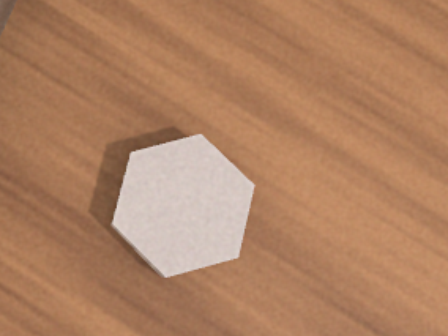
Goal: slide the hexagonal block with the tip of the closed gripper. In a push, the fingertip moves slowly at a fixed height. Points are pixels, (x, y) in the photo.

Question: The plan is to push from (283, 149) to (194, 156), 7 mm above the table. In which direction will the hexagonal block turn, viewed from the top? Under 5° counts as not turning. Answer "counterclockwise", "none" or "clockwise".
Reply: counterclockwise
